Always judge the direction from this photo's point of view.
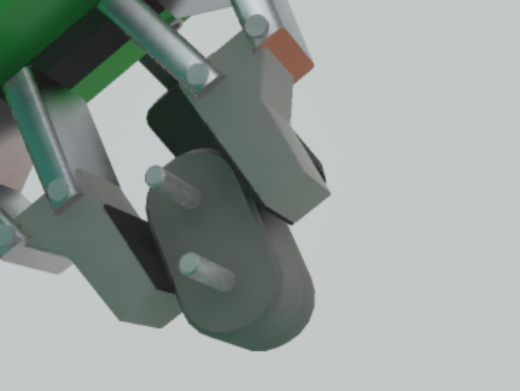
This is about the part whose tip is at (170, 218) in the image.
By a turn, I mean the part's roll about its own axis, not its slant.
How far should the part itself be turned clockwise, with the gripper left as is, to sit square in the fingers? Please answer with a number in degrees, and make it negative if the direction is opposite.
-11
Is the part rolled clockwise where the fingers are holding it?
Yes
